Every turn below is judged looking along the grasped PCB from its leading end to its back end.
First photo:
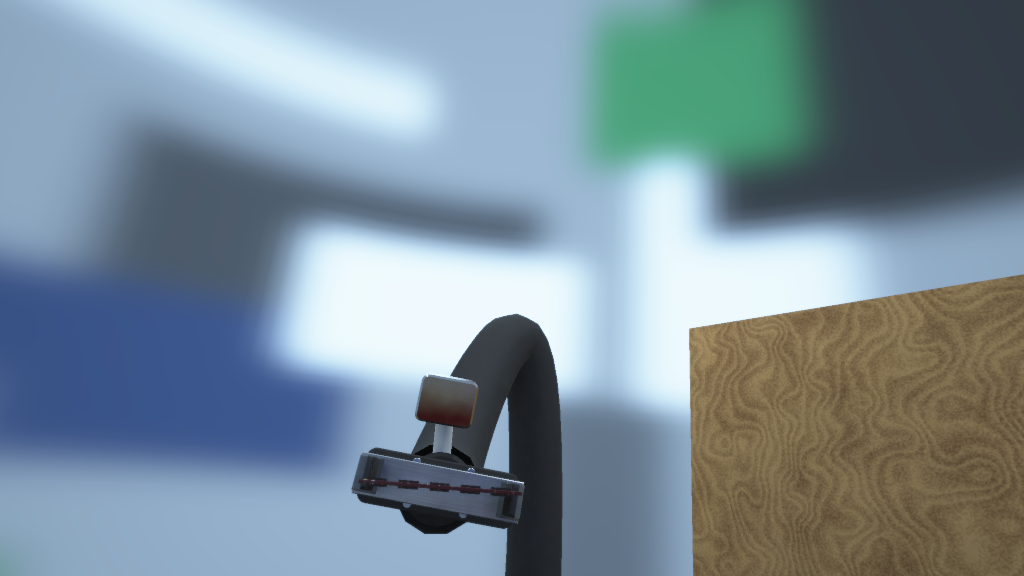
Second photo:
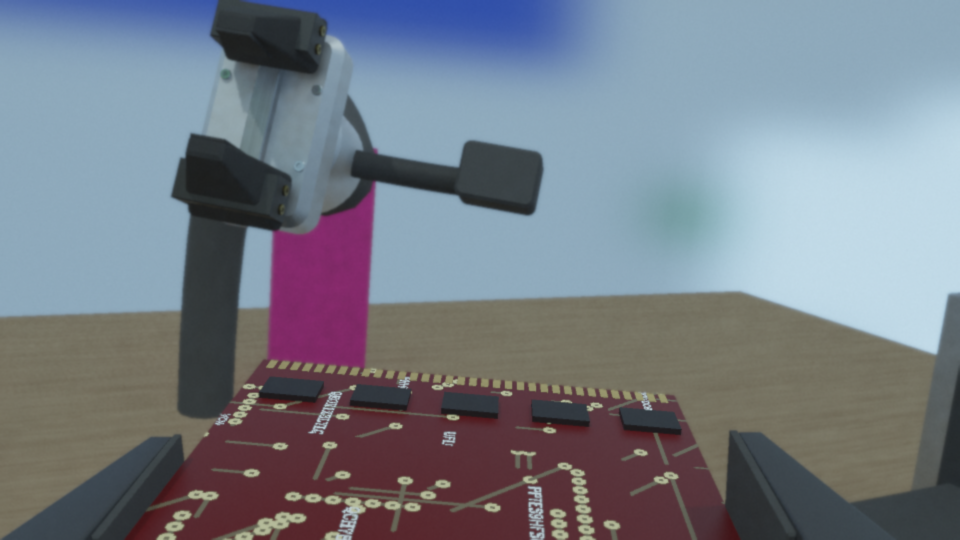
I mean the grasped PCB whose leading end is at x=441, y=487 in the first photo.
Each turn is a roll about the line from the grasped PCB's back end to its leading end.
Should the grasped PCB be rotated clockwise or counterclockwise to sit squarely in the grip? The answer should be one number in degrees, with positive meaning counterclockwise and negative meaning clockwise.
-6
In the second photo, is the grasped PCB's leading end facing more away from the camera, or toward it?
Away
